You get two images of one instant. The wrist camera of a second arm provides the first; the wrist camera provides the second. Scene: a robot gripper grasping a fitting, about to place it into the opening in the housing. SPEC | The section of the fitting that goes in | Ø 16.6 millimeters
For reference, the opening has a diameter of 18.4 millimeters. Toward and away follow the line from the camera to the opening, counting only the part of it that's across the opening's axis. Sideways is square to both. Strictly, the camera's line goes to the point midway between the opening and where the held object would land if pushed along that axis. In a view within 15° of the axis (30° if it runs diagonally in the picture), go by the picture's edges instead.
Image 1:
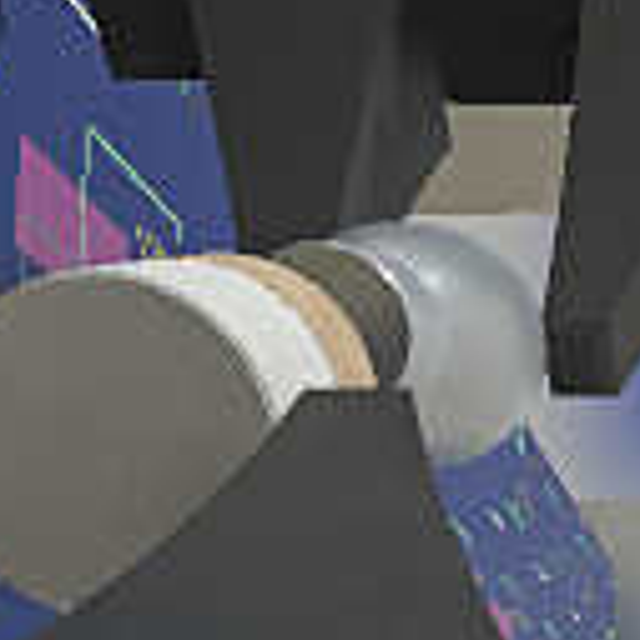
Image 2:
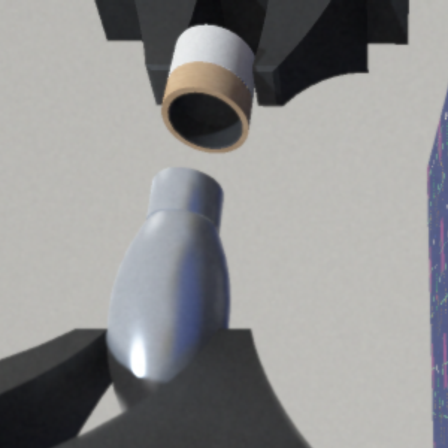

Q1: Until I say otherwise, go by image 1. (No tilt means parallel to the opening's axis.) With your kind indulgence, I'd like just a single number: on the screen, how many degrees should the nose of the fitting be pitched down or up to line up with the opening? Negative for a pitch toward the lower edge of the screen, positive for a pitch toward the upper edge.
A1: -6°
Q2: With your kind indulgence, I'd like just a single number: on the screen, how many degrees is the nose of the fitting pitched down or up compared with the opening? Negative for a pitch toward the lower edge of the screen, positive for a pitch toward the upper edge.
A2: +6°
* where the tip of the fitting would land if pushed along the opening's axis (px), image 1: [223, 364]
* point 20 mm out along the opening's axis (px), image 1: [305, 375]
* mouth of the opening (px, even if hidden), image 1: [227, 402]
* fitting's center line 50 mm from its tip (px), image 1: [452, 350]
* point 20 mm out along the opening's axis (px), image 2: [195, 180]
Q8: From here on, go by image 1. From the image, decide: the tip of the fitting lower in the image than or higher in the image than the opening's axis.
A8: higher
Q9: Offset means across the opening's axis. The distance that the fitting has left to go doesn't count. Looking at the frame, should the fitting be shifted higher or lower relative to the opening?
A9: Lower
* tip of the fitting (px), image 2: [189, 187]
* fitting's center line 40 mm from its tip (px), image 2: [167, 340]
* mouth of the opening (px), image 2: [205, 122]
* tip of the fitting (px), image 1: [318, 336]
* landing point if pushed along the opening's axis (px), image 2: [203, 113]
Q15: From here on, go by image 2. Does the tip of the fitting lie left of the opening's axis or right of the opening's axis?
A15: left
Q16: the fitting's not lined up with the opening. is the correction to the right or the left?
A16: to the right
